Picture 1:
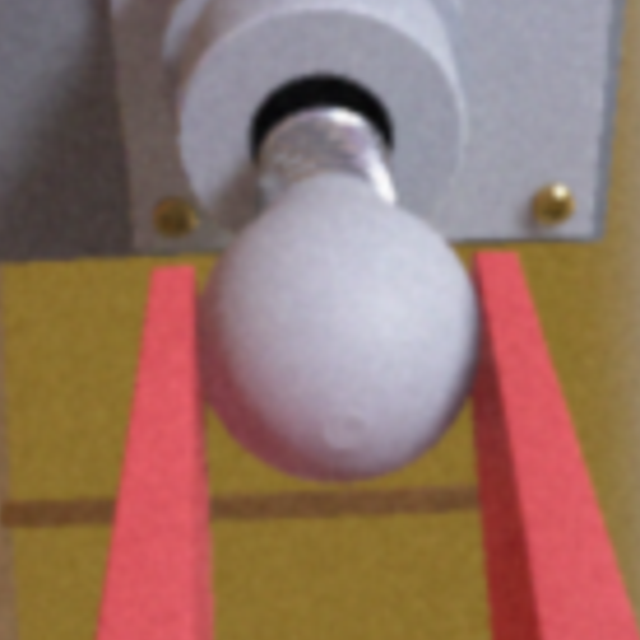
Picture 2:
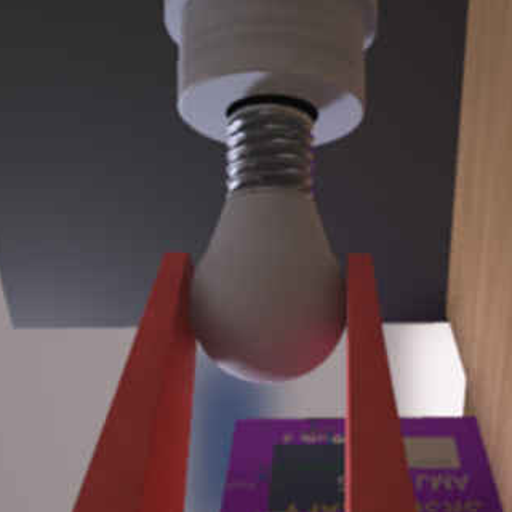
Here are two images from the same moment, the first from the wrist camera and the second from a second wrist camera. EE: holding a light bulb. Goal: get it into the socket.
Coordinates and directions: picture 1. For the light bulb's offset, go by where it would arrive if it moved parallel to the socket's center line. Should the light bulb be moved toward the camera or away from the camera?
toward the camera

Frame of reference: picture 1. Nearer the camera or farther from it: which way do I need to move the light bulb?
Nearer the camera.

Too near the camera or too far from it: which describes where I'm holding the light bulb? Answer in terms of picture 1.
Too far from it.
